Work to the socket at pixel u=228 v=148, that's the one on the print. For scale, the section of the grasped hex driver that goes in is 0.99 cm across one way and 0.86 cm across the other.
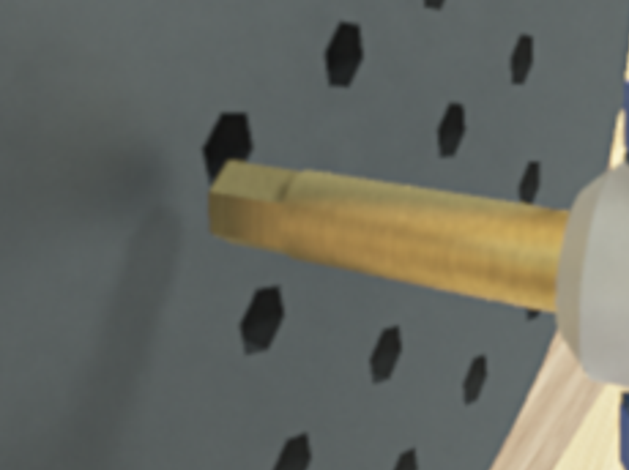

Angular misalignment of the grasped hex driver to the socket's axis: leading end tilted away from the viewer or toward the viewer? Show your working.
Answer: If it were straight, the grasped hex driver would be seen about 54° from end-on
It's seen about 59° from end-on
Its back end leans 59 - 54 = 5° away from the viewer, so its leading end points toward the viewer
Answer: toward
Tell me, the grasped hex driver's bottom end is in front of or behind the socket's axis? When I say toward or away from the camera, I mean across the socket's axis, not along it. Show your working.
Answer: Leading end at (226,201), socket at (228,148)
Gap along the axis ≈ 7.3 mm
Pushed straight in, it lands at (178,187)
Its miss has a component of 37.7 px toward the viewer
Scale that way ≈ 5.03 px/mm
Offset = 37.7 / 5.03 = 7.5 mm
Answer: in front
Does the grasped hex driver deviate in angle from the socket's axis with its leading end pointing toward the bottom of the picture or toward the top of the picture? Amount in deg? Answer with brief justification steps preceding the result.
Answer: Leading end at (226,201)
30 mm back along its center line: (474,245)
If it were straight, that would be at (458,270)
The difference has a component of 27.5 px toward the top of the picture
At about 9.97 px/mm, that's 27.5 / 9.97 = 2.8 mm
Its back end leans asin(2.8 / 30) = 5° that way, so its leading end points toward the bottom of the picture
Answer: 5° down
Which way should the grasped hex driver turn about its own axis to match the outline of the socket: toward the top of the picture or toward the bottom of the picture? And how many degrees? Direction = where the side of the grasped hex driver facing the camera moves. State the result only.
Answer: 18° down
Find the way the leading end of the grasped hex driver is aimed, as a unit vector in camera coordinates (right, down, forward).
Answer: [-0.86, -0.10, 0.50]
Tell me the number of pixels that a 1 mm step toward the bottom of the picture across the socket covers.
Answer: 8.0
